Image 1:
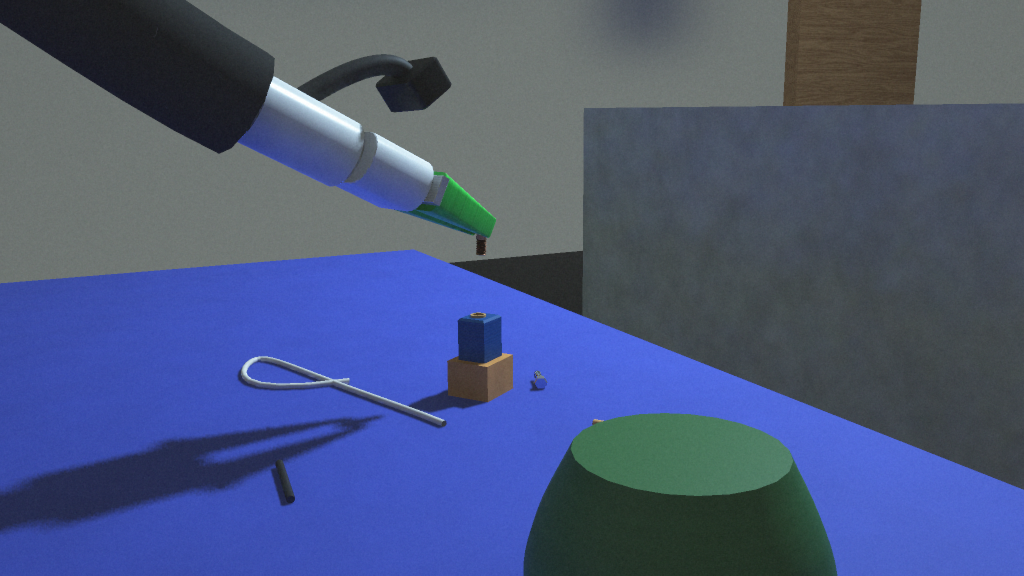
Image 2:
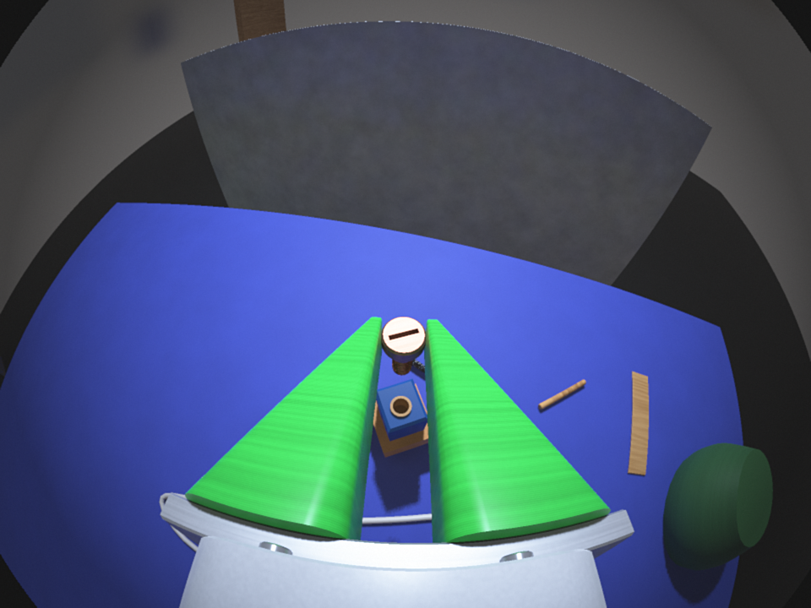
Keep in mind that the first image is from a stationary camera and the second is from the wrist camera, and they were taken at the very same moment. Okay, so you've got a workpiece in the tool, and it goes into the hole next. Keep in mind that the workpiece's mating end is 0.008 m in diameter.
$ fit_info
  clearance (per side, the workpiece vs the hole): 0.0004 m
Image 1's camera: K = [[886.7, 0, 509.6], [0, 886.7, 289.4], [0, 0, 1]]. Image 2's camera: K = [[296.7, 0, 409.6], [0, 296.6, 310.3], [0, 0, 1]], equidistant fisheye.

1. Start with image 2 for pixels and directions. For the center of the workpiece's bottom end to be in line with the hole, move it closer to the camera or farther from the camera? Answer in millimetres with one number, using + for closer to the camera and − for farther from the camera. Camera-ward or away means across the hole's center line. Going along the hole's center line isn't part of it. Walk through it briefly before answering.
Image 2: tip at x=401, y=367, hole at x=400, y=406
Image 1: tip at x=481, y=254, hole at x=478, y=314
Let g be the gap along the axis, d the offset away from image 2's camera, and s the offset to the right in image 2
s ≈ -0.5 mm
In image 2 it looks 15.7 mm out along the axis: 0.26 g + 0.96 d + 0.01 s = 15.7
In image 1 it looks 44.4 mm out along the axis: 0.97 g + 0.13 d - 0.18 s = 44.4
Solving: g = 45.1 mm, d = 4.1 mm
Answer: 4.1
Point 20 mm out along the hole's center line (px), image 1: x=477, y=288
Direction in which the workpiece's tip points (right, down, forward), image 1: [-0.03, 0.98, 0.18]
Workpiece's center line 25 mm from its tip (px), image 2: x=403, y=334
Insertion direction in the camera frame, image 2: [-0.04, 0.55, 0.83]
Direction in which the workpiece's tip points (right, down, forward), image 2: [-0.05, 0.59, 0.80]
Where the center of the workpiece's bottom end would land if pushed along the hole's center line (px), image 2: x=400, y=398
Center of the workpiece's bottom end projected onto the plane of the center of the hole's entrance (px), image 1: x=482, y=313
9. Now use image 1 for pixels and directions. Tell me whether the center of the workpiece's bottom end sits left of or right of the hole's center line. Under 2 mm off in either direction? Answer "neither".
Right
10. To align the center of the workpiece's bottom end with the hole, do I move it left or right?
Left
